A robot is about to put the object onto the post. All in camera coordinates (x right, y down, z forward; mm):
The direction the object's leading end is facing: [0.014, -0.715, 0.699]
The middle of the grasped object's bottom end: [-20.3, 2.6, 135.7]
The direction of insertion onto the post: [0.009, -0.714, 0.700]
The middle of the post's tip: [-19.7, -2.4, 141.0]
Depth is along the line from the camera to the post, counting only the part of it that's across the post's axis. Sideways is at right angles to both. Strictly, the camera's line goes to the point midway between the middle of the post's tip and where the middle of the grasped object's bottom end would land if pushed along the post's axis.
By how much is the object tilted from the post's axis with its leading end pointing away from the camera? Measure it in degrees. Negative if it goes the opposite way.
0

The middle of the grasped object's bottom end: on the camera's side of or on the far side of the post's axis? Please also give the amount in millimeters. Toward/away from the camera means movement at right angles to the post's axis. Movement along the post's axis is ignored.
Camera's side, 0.2 mm

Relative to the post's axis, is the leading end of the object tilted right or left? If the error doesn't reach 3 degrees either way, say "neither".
neither

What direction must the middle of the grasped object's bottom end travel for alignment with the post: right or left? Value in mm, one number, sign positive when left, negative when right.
-0.5
